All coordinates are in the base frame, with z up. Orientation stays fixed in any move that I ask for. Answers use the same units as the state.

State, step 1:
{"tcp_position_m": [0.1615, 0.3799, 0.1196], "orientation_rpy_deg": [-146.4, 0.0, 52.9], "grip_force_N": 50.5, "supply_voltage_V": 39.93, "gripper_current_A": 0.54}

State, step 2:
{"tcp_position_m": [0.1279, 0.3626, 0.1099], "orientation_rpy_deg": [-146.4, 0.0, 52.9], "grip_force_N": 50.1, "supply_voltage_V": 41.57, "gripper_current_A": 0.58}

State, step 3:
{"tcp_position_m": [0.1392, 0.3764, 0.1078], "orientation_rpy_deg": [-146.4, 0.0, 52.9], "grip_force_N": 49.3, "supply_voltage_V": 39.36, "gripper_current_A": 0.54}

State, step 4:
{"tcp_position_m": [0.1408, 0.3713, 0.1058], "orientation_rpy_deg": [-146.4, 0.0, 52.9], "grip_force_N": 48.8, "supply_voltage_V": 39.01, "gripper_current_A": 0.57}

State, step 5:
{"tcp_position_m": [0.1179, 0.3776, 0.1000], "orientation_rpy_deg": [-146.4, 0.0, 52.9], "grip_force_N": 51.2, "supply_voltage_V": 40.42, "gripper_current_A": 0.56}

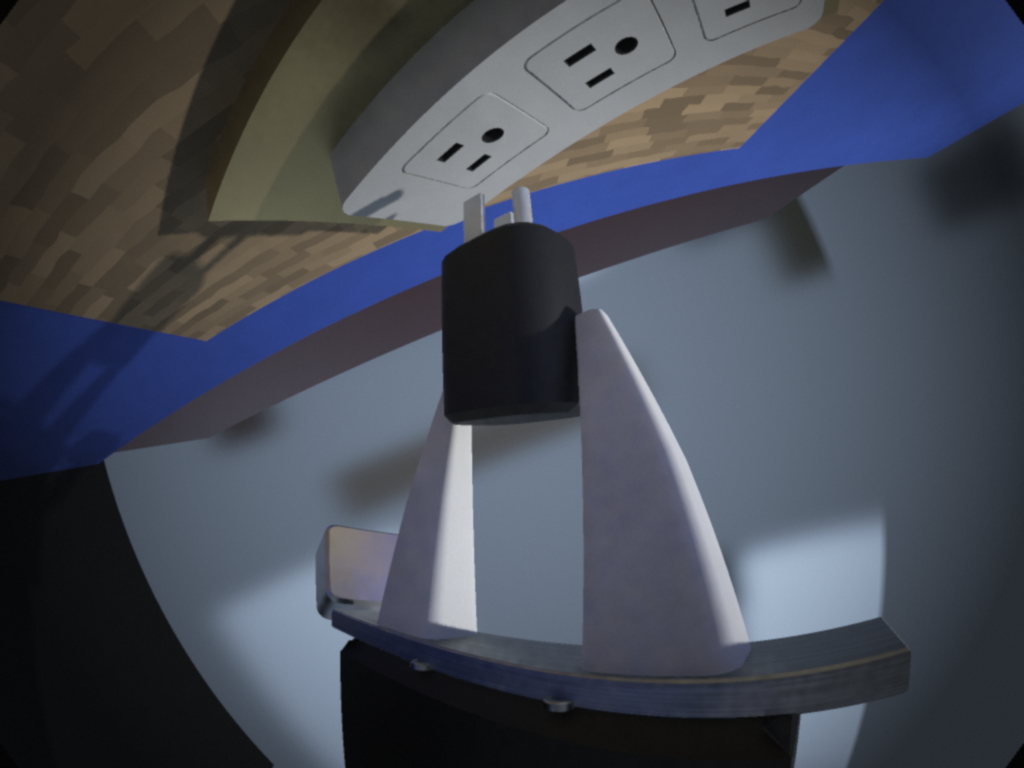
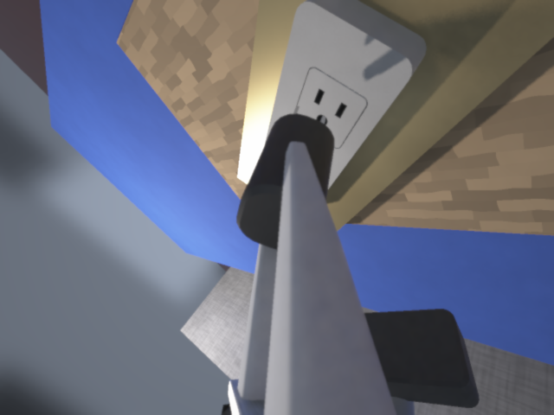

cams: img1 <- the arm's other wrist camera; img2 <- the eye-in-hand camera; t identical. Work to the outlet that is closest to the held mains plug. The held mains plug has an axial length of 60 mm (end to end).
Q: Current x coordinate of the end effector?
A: 0.1179
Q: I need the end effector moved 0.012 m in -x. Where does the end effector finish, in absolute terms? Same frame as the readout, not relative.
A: [0.1059, 0.3776, 0.1000]
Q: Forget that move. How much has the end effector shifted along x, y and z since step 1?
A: [-0.0436, -0.0023, -0.0196]
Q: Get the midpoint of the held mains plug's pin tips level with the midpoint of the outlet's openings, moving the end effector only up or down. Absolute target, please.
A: [0.1179, 0.3776, 0.0824]
